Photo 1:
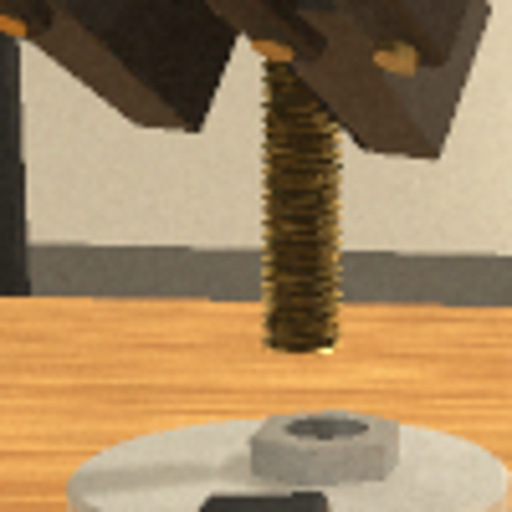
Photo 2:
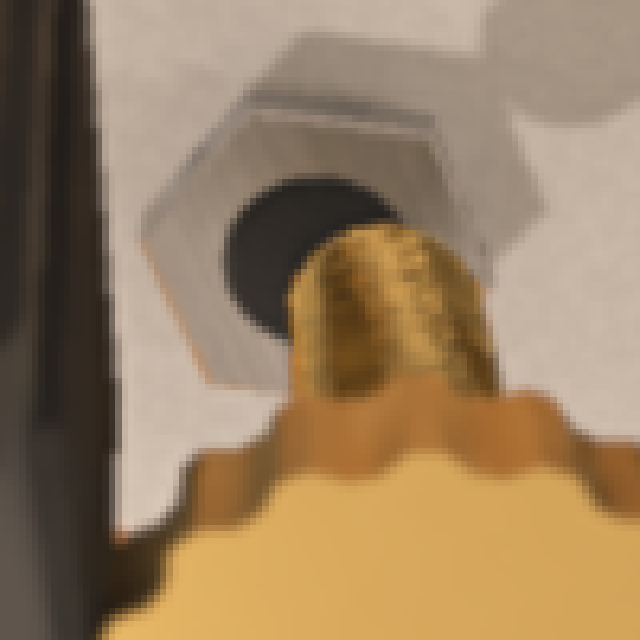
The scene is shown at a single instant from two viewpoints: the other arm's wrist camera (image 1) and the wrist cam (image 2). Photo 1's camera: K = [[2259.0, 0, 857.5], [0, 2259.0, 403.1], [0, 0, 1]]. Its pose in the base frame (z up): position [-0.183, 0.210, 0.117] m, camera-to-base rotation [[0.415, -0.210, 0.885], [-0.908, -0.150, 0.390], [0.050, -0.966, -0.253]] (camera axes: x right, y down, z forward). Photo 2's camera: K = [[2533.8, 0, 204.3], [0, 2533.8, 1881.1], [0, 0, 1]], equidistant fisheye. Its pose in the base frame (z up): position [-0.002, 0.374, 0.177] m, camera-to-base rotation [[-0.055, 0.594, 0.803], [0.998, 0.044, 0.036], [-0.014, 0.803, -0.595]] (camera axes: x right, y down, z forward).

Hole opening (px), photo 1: [326, 428]
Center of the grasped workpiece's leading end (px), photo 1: [301, 347]
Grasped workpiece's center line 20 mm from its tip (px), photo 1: [301, 188]
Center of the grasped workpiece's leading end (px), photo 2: [387, 312]
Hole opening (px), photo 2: [317, 262]
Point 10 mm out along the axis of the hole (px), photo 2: [322, 316]
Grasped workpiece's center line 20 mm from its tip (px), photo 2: [401, 447]
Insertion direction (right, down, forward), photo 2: [0.01, -0.80, 0.60]
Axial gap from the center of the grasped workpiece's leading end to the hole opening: 10.0 mm
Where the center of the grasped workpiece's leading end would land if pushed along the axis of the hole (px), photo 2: [378, 257]
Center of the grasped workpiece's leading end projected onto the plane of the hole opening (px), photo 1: [302, 425]
